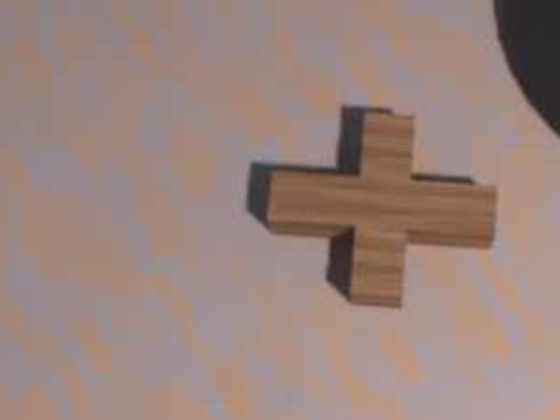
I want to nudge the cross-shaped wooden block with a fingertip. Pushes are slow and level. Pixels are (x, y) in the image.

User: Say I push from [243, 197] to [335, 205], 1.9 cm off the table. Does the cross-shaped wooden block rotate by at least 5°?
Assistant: No.
